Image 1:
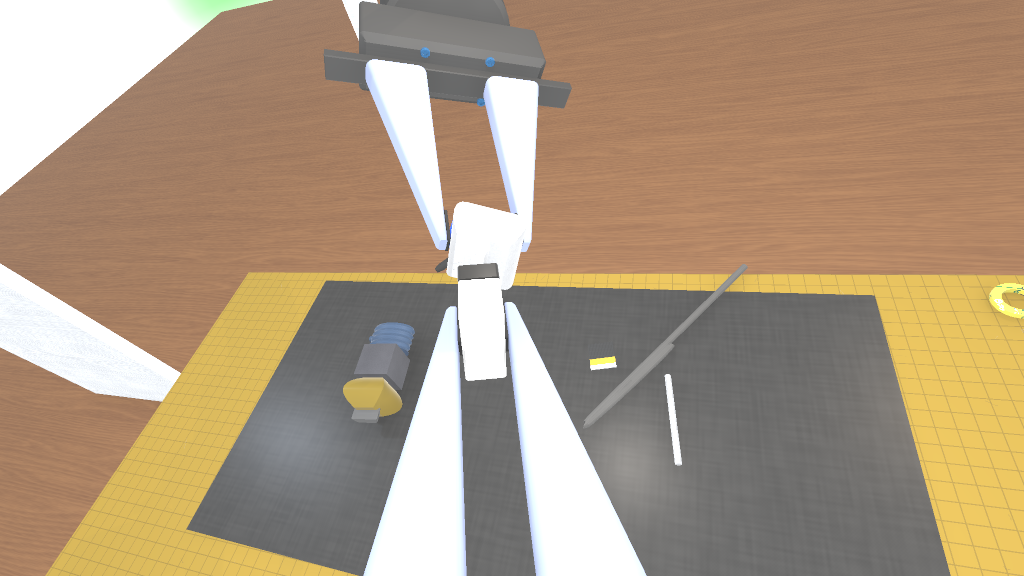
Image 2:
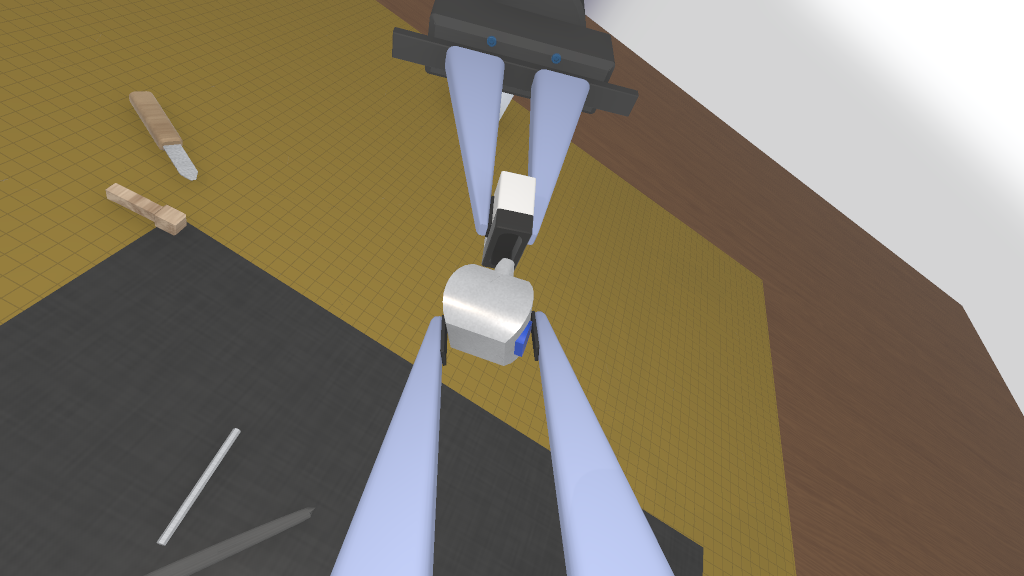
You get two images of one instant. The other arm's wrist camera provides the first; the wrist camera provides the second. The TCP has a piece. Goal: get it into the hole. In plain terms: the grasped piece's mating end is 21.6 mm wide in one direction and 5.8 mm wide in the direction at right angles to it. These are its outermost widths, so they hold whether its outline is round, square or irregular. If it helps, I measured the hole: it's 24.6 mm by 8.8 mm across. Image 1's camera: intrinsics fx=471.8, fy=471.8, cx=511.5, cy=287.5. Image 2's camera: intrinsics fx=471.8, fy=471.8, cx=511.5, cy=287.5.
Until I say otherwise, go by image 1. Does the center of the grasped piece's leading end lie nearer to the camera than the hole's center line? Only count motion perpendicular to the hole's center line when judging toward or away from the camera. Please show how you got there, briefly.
Image 1: leading end at x=475, y=272, hole at x=480, y=297
Image 2: leading end at x=507, y=271, hole at x=505, y=251
Let g be the gap along the axis, d the offset away from image 1's camera, and s the offset to the right in image 1
s ≈ -1.1 mm
In image 1 it looks 9.1 mm out along the axis: 0.63 g - 0.78 d = 9.1
In image 2 it looks 7.4 mm out along the axis: 0.85 g + 0.52 d - 0.08 s = 7.4
Solving: g = 10.5 mm, d = -3.2 mm
Answer: yes

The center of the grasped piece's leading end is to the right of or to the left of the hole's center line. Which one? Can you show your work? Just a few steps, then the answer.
Leading end at x=475, y=272, hole at x=480, y=297
Gap along the axis ≈ 10.6 mm
Pushed straight in, it lands at x=476, y=290
Its miss has a component of 3.1 px to the left
Scale that way ≈ 2.81 px/mm
Offset = 3.1 / 2.81 = 1.1 mm
Answer: left

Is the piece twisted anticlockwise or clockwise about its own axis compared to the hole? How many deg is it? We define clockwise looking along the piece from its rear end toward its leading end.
anticlockwise, 12 degrees
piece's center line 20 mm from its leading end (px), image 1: x=486, y=244
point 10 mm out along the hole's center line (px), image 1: x=478, y=280
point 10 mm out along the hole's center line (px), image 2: x=502, y=274
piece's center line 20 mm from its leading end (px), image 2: x=487, y=318
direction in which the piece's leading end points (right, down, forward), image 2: [0.34, -0.81, 0.47]
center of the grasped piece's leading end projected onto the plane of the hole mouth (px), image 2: x=509, y=247

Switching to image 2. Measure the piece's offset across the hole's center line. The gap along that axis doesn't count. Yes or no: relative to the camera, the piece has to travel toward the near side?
No

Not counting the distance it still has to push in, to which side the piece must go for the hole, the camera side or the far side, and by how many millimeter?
To the far side, 2.9 mm.
